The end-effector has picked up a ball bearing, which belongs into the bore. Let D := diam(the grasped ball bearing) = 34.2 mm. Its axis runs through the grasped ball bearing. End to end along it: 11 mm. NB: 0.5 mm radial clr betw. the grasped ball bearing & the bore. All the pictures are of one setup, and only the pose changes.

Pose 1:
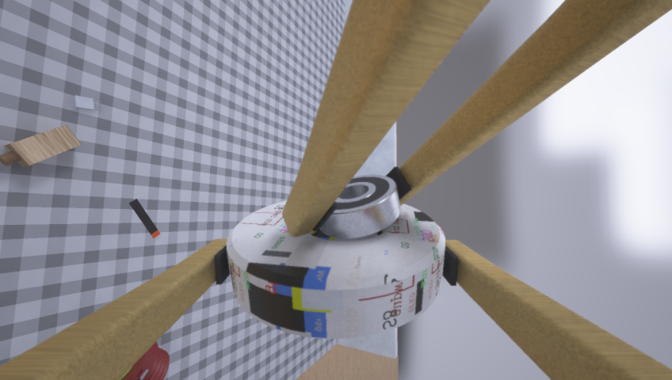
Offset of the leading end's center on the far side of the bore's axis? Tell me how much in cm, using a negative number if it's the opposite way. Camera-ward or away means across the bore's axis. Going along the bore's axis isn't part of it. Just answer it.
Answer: -0.30

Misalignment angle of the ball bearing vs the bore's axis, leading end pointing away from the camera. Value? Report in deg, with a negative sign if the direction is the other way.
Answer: 8

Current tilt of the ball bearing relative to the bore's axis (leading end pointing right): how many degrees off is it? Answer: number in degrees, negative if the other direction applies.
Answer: 13
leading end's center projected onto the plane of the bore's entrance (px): [358, 224]

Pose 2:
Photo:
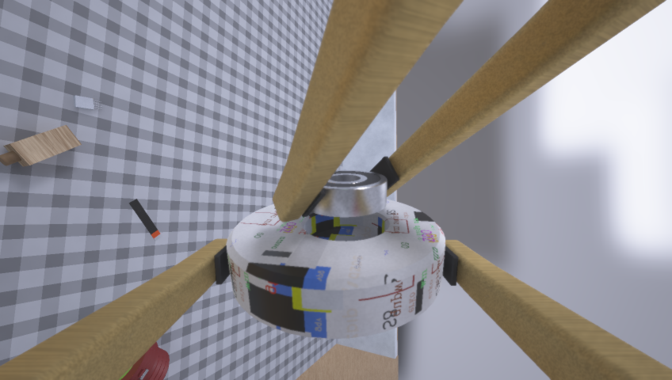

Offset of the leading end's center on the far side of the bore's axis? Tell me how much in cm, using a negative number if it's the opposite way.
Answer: 0.00

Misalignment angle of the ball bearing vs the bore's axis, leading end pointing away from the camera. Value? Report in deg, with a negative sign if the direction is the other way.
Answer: 0

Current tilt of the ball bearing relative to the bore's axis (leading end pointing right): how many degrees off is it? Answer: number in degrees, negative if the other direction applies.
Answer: 0
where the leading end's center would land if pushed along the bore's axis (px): [345, 221]

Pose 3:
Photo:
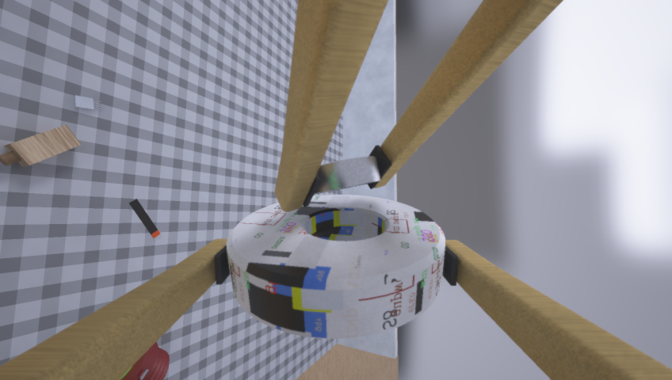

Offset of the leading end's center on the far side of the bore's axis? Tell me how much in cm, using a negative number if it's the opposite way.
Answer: 0.81

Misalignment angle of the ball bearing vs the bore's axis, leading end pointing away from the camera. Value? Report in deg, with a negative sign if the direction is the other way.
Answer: -16

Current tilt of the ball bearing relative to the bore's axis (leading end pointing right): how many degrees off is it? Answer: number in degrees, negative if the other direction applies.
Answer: 11
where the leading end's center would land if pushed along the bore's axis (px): [342, 215]

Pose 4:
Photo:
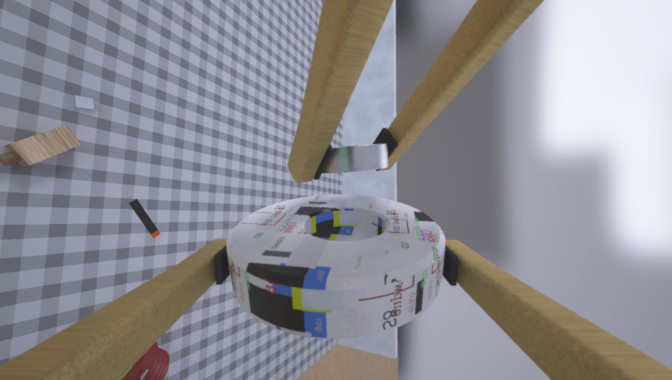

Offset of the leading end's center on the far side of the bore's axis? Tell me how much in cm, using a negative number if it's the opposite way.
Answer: 1.74

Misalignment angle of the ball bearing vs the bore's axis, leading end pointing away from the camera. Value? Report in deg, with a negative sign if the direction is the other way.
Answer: -7

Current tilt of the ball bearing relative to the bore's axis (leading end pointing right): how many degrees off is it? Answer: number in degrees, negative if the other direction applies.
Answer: 4
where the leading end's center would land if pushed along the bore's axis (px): [351, 208]

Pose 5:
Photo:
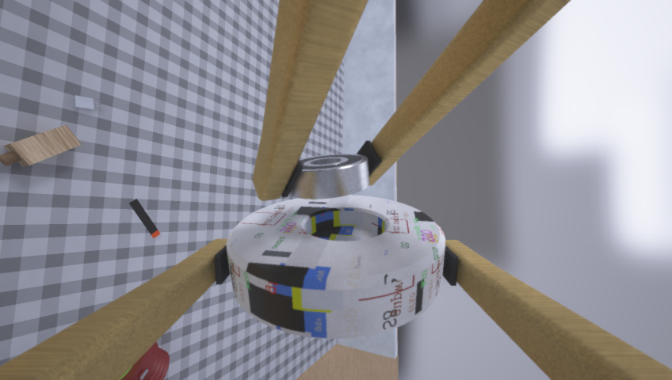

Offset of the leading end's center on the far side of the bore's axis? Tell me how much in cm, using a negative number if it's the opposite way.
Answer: 0.14

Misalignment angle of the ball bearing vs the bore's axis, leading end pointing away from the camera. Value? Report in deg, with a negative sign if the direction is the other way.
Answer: 1

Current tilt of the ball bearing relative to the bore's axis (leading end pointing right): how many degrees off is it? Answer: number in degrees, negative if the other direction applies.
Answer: 5
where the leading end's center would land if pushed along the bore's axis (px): [329, 220]

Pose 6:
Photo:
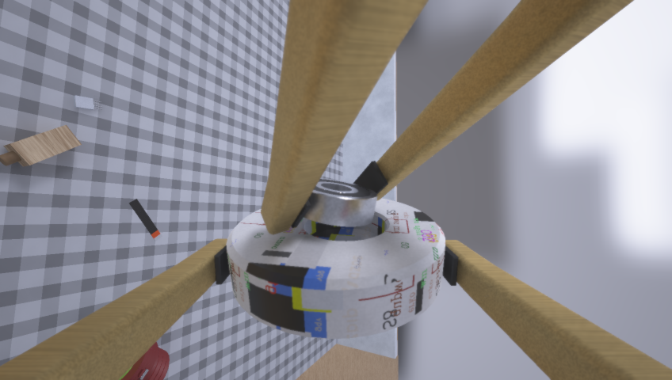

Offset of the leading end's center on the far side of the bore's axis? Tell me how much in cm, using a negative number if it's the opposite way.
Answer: -0.18

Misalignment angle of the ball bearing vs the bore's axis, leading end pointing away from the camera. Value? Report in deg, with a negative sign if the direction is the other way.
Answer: -3

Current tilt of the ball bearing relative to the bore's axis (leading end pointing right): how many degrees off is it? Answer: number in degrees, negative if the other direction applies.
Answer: -10
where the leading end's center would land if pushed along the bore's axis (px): [332, 223]

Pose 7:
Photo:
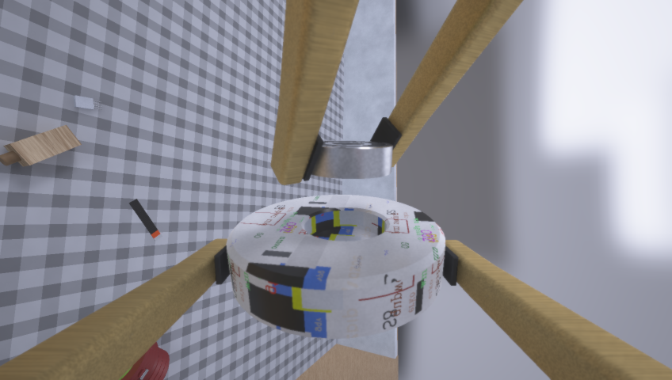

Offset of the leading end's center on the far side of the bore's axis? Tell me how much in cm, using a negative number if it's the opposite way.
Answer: -0.23

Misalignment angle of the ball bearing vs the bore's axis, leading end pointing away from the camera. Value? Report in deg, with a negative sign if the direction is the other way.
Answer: -1

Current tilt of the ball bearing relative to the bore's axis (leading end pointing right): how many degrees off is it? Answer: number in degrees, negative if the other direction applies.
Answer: -2
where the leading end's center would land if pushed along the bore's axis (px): [347, 223]

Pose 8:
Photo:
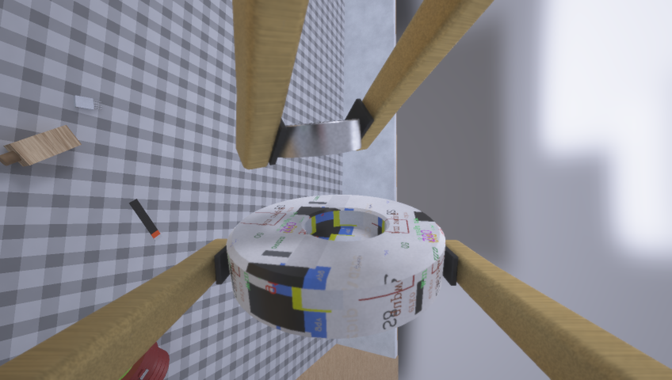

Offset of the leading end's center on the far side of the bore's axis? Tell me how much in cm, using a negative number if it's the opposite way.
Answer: -0.24

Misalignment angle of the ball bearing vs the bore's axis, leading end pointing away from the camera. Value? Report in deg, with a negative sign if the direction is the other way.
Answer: -1

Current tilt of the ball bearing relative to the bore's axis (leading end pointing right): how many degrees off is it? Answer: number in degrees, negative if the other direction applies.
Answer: 4
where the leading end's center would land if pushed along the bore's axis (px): [320, 224]
